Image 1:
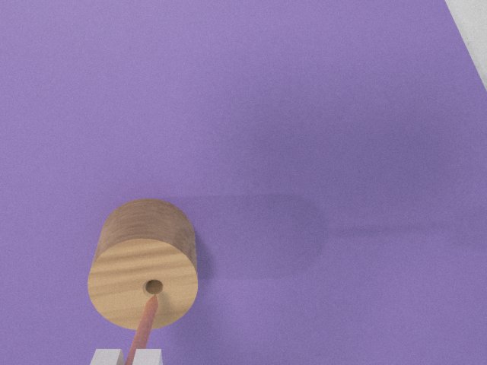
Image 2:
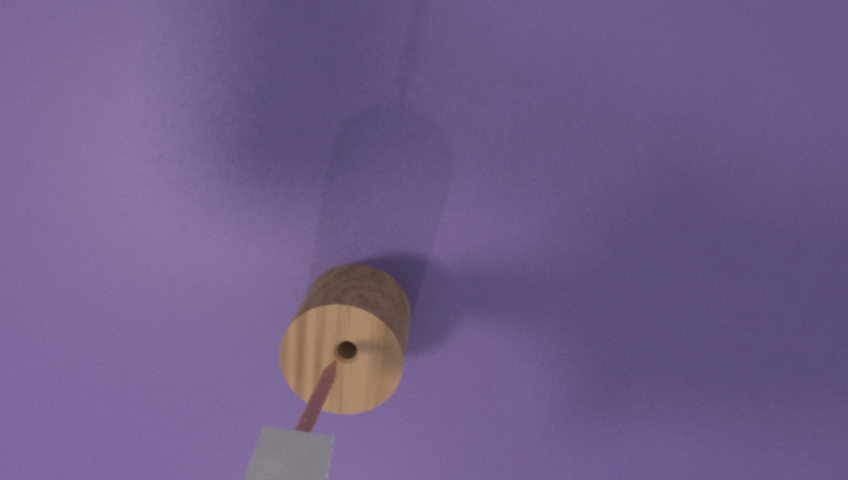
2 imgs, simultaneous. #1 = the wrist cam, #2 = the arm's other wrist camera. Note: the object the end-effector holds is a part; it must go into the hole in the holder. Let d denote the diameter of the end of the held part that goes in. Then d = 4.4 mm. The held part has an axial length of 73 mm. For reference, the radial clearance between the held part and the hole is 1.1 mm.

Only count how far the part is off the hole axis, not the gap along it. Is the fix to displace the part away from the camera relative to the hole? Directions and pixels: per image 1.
Yes
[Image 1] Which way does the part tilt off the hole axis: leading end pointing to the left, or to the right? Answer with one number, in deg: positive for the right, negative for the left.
7.6
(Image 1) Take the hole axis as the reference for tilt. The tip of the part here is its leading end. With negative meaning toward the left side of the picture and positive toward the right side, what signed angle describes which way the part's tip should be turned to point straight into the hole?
-7.6°
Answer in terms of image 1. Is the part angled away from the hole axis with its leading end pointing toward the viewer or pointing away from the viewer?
Away
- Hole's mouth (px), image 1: (154, 288)
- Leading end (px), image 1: (155, 295)
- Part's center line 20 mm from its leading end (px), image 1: (144, 327)
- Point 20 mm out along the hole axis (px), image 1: (151, 322)
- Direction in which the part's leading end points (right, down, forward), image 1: [0.01, -0.32, 0.95]
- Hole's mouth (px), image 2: (346, 351)
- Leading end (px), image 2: (335, 360)
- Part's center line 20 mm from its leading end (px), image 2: (315, 403)
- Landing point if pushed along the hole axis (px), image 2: (340, 348)
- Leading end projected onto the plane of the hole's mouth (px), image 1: (156, 283)
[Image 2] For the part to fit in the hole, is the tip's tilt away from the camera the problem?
No
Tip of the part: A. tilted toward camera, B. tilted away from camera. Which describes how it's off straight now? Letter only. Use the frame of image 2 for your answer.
A
